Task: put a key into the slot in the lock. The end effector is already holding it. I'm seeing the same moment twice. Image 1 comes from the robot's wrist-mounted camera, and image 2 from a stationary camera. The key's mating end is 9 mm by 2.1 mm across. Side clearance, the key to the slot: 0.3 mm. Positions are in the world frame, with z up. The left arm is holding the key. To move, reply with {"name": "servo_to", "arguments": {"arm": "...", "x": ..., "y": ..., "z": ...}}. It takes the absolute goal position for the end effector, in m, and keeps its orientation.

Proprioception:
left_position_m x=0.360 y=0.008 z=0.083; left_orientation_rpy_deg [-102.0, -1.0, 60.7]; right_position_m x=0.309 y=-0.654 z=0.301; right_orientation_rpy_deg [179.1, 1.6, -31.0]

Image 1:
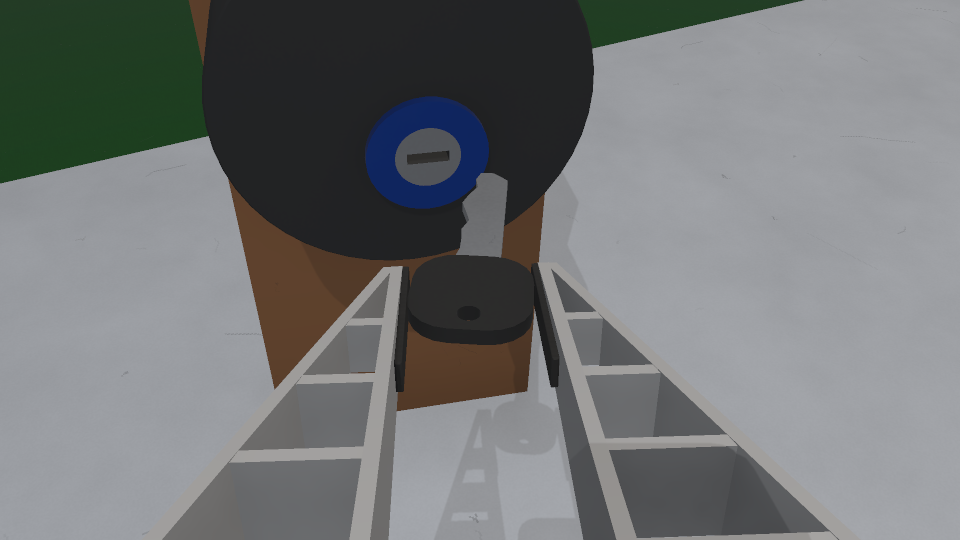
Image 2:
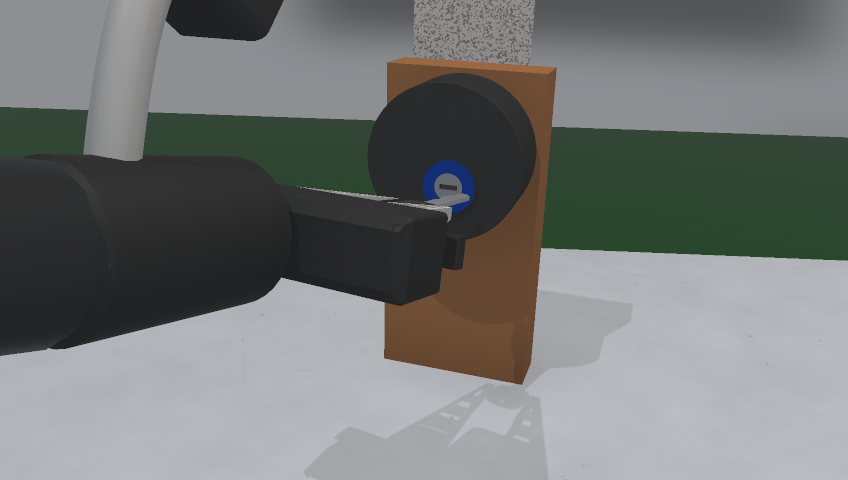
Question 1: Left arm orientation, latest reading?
[-102.0, -1.0, 60.7]
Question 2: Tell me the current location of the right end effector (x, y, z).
x=0.309 y=-0.654 z=0.301
